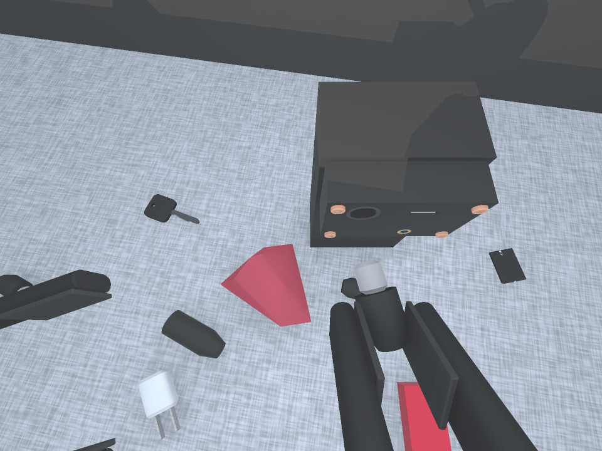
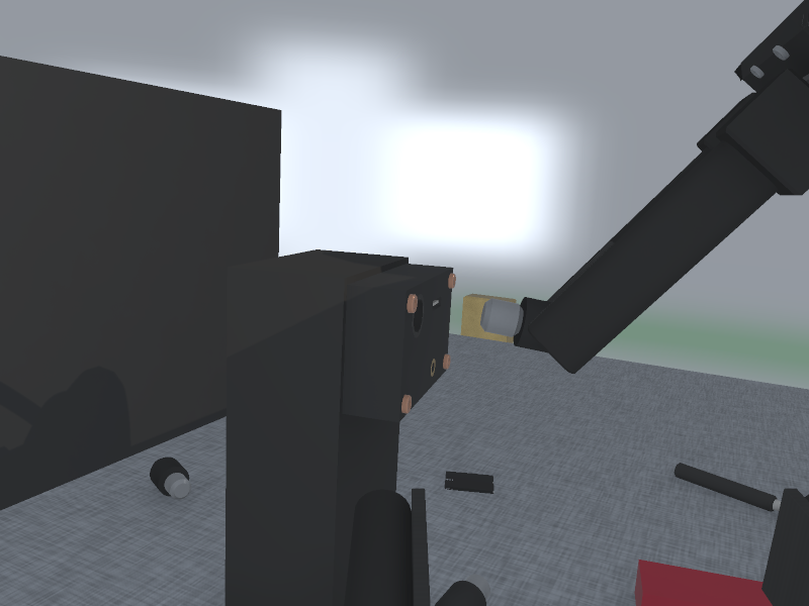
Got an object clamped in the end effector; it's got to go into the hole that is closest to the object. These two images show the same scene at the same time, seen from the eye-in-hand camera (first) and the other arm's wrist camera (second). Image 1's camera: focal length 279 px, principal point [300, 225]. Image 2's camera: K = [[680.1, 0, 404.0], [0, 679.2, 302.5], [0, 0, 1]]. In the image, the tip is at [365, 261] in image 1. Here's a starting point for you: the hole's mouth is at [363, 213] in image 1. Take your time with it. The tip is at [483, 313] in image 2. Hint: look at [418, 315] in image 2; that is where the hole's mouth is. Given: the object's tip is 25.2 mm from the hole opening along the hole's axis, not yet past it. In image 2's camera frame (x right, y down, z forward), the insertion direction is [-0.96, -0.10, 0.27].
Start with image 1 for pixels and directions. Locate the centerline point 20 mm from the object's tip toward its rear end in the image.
[379, 305]

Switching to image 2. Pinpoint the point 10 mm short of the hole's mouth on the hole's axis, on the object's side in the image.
[443, 318]

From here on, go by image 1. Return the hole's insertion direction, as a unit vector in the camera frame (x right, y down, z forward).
[0.00, -0.94, 0.34]

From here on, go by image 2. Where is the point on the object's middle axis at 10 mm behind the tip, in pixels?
[509, 319]

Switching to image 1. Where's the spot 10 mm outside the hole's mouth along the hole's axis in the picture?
[364, 232]

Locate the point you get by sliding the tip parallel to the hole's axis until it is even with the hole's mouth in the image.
[361, 210]

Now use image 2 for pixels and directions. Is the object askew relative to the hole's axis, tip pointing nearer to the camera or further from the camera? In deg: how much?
16.2° nearer

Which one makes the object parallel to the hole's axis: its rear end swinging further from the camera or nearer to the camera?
Nearer

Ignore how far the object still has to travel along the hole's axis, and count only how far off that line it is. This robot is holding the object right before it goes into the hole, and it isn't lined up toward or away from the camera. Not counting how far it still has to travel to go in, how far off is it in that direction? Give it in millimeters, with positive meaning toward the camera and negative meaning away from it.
+2 mm

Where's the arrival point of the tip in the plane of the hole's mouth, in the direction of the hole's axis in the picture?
[417, 307]
